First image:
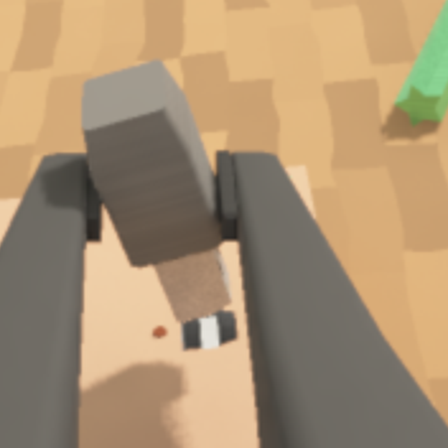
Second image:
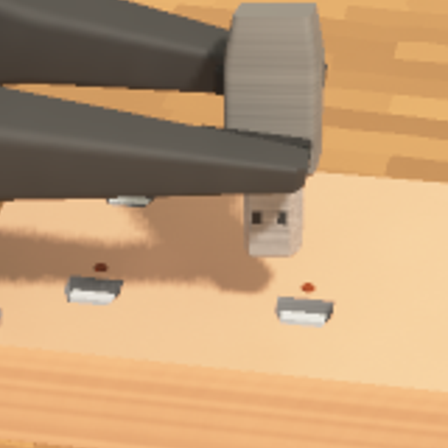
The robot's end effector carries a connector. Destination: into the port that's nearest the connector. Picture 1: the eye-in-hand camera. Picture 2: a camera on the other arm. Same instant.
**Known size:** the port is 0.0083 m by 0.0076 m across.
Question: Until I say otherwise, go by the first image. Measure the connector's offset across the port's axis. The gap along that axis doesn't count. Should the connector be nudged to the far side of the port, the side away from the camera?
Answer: Yes

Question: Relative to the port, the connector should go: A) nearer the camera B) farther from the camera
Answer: B

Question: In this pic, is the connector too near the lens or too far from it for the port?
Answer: Too near

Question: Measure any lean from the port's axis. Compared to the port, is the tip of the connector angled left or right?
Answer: Right.

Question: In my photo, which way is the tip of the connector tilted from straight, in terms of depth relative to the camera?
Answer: Away from the camera

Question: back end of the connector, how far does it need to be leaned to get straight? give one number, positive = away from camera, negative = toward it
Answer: +4°

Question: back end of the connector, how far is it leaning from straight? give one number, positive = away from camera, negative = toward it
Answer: -4°
